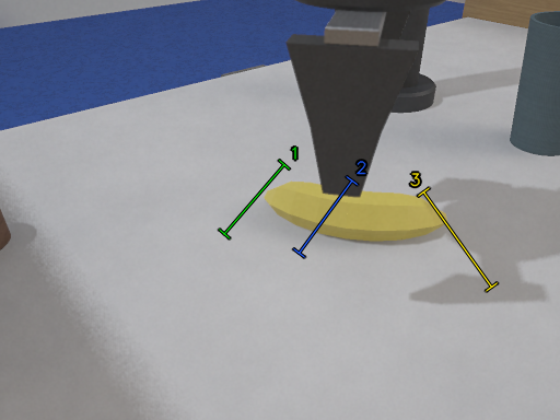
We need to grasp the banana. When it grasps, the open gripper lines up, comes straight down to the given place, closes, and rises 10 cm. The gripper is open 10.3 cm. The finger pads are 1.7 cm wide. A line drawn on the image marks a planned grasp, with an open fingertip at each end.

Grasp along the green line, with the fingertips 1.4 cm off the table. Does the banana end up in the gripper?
No.
